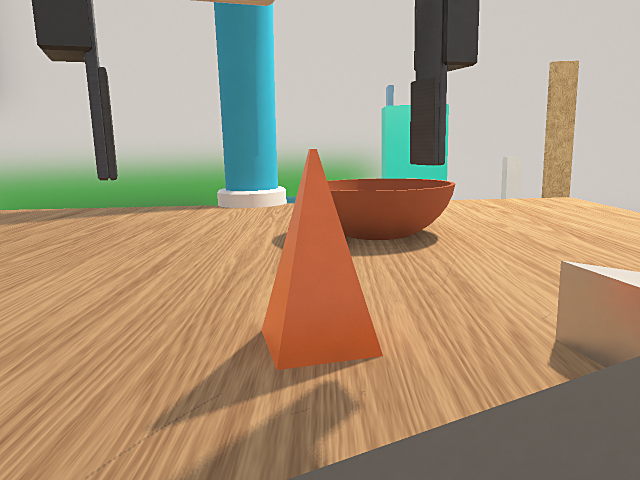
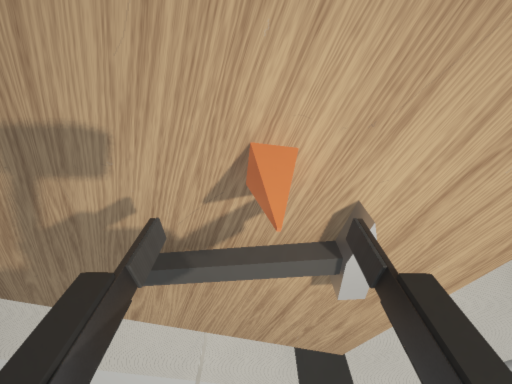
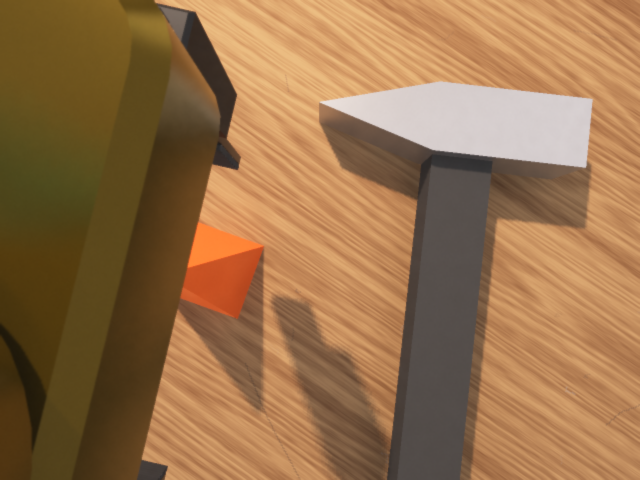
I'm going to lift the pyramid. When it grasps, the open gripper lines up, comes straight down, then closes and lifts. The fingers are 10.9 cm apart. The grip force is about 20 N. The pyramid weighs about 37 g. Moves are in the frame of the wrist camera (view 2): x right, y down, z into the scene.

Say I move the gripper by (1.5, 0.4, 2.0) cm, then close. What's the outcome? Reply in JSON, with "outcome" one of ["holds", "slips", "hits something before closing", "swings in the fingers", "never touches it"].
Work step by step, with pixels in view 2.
Open fingertips: (199, 228) and (357, 228)
Their height above the table: 5.3 cm
Way in: clear.
Between the pads: nothing. They close 0.5 cm to the side of it.
Answer: {"outcome": "never touches it"}

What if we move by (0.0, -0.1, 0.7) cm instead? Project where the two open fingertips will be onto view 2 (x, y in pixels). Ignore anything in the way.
(168, 224) and (343, 225)

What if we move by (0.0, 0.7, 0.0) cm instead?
(163, 240) and (348, 241)

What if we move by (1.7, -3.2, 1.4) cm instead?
(198, 175) and (364, 175)

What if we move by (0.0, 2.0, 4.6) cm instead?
(189, 241) and (322, 242)
